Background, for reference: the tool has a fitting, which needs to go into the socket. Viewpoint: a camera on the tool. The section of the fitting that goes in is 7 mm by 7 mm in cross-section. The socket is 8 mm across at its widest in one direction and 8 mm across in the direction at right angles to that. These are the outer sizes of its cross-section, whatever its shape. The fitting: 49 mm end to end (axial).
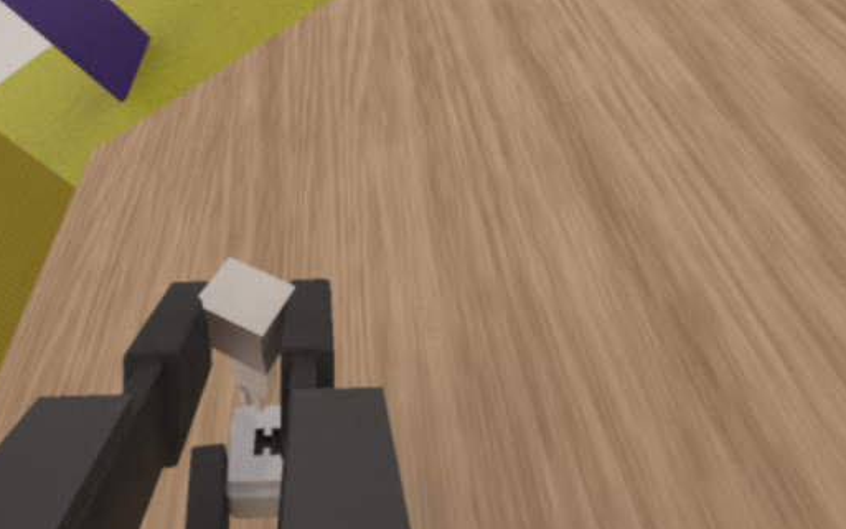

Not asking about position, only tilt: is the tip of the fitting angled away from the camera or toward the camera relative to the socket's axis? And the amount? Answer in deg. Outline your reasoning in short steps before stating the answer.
Tip at [257, 399]
30 mm back along its center line: [250, 339]
If it were straight, that would be at [251, 339]
The difference has a component of 0.7 px away from the camera
At about 3.58 px/mm, that's 0.7 / 3.58 = 0.2 mm
Its rear end leans asin(0.2 / 30) = 0° that way
Answer: 0°

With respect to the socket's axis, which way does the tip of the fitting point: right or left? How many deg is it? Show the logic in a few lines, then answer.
Tip at [257, 399]
30 mm back along its center line: [250, 339]
If it were straight, that would be at [251, 339]
The difference has a component of 0.4 px left
At about 4.02 px/mm, that's 0.4 / 4.02 = 0.1 mm
Its rear end leans asin(0.1 / 30) = 0° that way
Answer: 0°

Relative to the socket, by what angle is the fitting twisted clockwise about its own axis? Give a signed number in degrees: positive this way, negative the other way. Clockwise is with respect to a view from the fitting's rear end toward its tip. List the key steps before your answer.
Across its tip, its midline runs from [249, 395] to [266, 403]
Matched to the socket, that would run from [248, 399] to [267, 399]
So it's rolled about 29° clockwise
Answer: 29

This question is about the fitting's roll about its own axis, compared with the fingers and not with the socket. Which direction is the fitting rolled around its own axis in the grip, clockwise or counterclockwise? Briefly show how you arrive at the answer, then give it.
Across its tip, its midline runs from [249, 395] to [266, 403]
Square in the fingers, that would run from [248, 399] to [267, 399]
So it's rolled about 29° clockwise
Answer: clockwise

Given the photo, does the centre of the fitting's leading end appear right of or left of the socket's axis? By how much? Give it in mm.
left, 1.3 mm

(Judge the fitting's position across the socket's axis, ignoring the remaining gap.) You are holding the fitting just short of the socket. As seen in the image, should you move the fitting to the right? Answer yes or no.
Yes

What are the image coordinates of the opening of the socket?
[267, 441]

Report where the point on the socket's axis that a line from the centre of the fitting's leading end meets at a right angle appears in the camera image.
[263, 401]

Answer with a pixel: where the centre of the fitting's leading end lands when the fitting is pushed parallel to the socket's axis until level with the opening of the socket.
[262, 439]
